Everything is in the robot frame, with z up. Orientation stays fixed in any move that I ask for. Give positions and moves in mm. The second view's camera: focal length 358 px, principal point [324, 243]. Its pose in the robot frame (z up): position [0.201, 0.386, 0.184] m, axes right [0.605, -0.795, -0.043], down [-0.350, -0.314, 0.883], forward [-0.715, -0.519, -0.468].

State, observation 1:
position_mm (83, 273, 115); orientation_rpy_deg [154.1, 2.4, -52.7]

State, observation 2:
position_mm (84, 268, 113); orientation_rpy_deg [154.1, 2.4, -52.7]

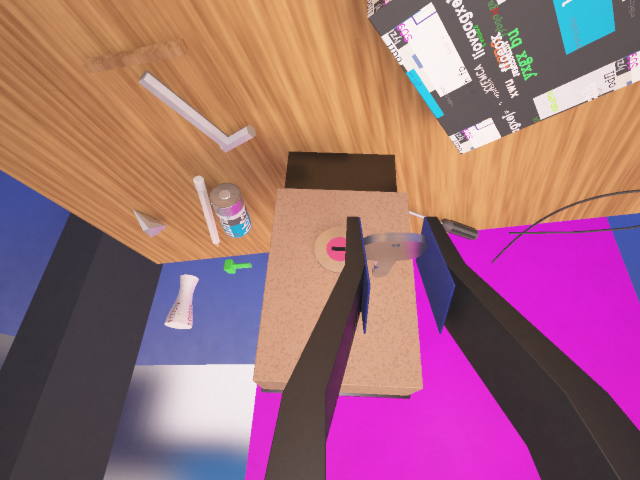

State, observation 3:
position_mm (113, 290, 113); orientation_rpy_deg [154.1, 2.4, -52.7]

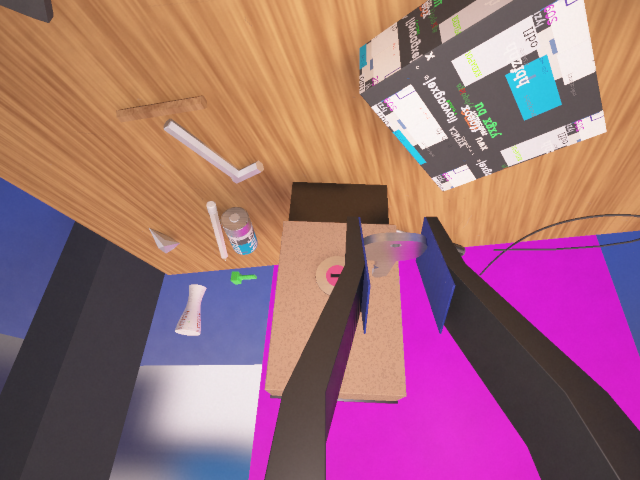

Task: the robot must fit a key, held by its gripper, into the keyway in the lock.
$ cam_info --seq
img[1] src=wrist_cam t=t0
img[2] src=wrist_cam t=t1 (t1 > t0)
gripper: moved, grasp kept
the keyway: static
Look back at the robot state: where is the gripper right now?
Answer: (113, 290, 113)
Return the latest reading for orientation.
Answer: [154.1, 2.4, -52.7]
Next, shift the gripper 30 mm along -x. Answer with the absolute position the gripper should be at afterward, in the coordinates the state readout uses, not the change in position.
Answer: (83, 290, 113)
